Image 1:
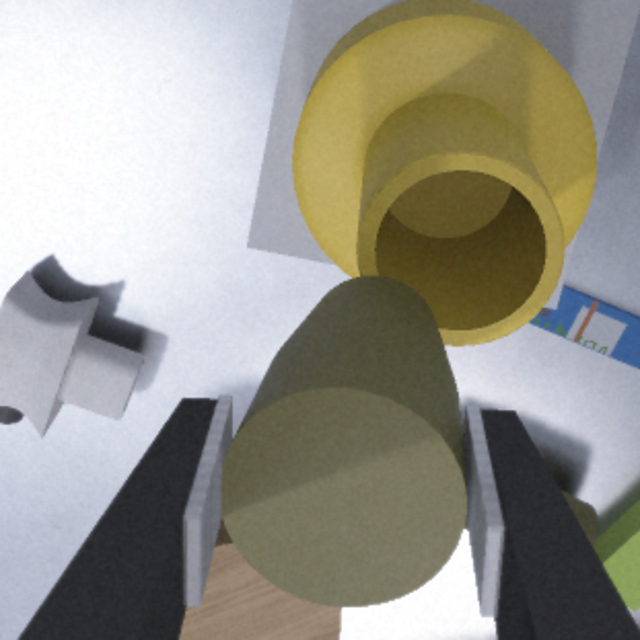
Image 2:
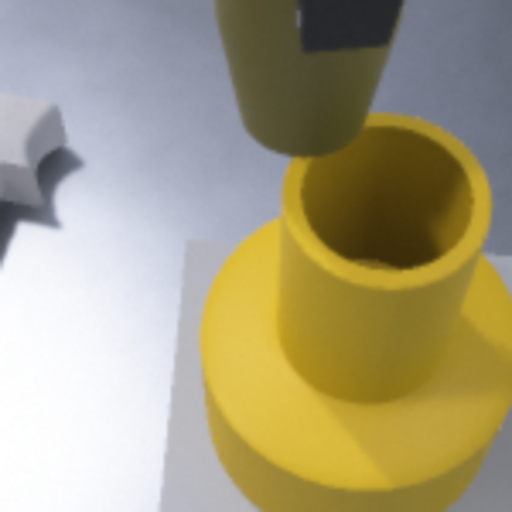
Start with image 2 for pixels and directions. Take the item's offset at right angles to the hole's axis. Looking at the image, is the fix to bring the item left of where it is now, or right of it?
The fix is to bring it right.

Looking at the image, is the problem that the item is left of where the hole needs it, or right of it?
It's left of it.

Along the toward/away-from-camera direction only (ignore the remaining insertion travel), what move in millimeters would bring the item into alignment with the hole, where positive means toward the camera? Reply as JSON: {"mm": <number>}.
{"mm": 10.3}

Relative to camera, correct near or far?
Near

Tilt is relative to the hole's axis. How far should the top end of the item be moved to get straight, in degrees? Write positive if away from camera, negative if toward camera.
-3.9°

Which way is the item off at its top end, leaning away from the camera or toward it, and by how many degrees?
Away from the camera, 3.9°

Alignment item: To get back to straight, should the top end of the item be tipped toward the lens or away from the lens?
The top end should be tipped 3.9° toward the lens.
